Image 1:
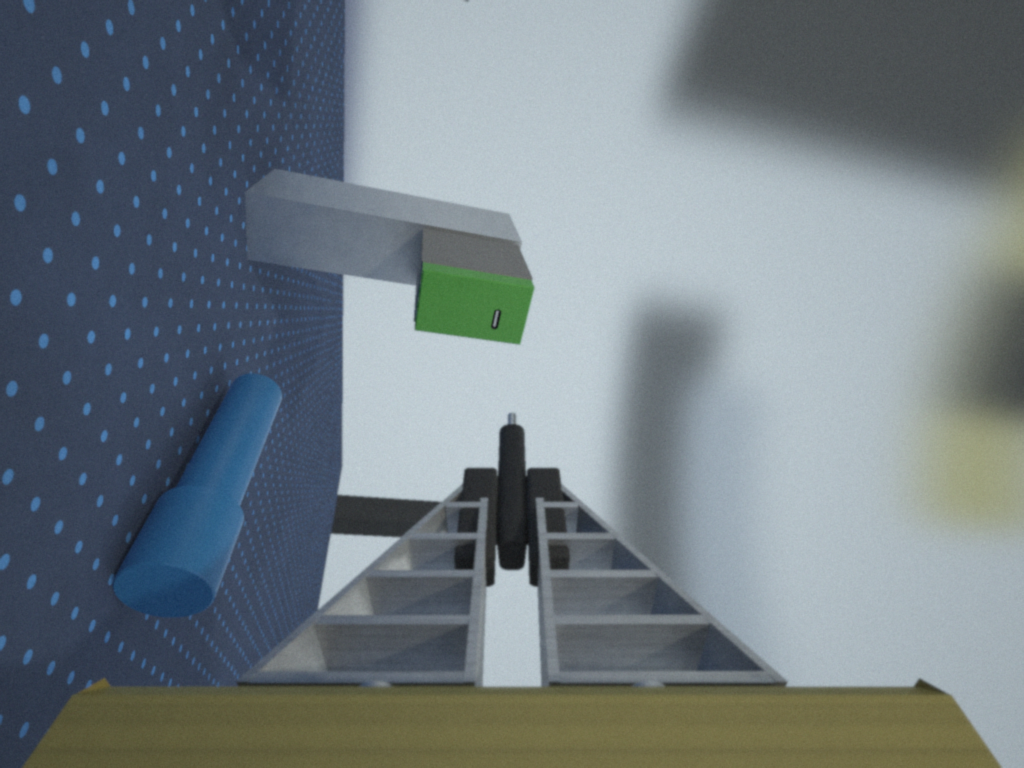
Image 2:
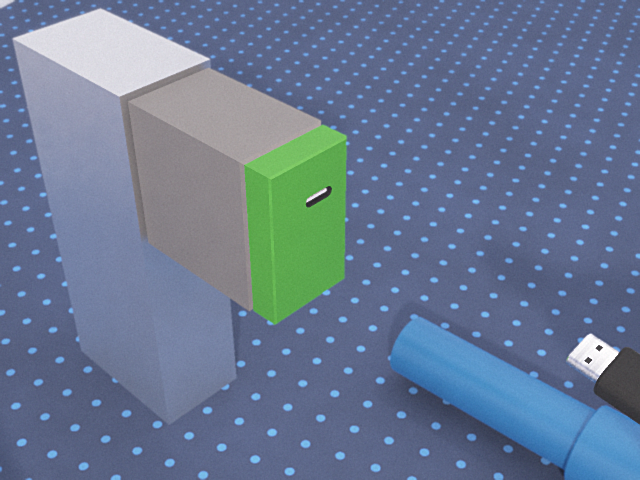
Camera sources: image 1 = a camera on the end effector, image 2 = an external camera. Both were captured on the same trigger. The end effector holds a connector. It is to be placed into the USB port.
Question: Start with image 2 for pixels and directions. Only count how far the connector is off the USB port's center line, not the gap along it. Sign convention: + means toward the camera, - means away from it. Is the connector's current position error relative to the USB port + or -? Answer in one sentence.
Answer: The error is -.
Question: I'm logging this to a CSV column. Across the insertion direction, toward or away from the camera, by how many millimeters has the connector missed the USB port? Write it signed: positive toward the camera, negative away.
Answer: -1.8
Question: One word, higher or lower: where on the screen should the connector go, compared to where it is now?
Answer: higher
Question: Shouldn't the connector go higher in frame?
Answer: Yes
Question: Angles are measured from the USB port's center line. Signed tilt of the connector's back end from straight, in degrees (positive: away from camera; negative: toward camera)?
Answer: +5°
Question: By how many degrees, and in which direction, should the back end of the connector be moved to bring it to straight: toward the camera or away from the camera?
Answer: 5°, toward the camera
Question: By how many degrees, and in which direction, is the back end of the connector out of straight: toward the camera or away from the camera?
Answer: 5°, away from the camera
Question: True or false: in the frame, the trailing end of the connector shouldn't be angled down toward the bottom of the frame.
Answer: True
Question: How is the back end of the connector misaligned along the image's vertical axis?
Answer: Tilted down
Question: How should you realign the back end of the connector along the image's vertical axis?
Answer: Tilt it up
